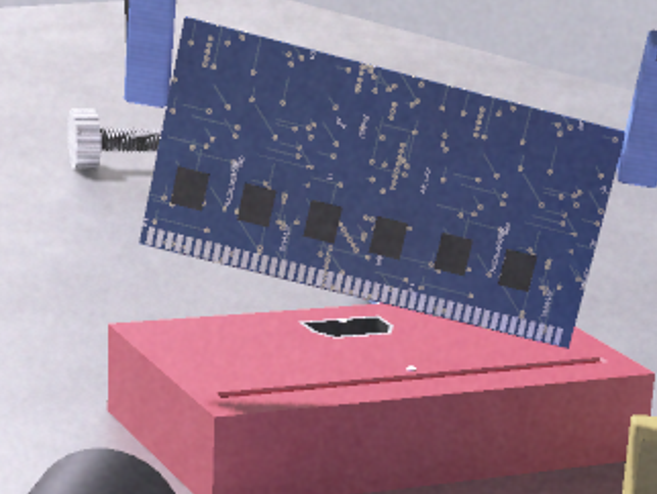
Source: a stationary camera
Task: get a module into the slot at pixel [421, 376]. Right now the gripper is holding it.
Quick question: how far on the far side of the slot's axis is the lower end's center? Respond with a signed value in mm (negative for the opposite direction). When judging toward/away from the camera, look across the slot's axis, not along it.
-7.1
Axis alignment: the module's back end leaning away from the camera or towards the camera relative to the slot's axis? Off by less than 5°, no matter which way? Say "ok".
away
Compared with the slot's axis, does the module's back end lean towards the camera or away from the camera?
away
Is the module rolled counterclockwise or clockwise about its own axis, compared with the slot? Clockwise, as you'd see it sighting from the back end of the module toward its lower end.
clockwise
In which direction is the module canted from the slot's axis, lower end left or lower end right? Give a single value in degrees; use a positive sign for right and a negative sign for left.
-10
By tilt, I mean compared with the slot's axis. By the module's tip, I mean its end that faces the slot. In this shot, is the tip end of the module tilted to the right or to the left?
It's tilted to the left.
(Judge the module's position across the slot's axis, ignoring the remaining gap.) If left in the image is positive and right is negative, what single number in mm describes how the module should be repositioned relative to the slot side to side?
-14.8 mm
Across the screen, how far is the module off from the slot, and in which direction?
14.8 mm to the left
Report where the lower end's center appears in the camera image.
(357, 296)
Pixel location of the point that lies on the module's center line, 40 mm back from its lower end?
(400, 109)
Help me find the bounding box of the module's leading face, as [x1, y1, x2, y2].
[149, 245, 558, 346]
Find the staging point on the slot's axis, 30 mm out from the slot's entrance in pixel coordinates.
(430, 242)
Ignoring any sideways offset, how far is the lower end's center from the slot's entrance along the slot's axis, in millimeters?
19.1 mm
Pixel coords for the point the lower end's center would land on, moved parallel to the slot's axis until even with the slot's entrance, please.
(352, 382)
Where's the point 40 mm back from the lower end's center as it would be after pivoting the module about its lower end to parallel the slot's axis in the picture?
(367, 107)
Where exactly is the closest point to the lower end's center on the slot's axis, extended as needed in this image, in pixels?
(427, 292)
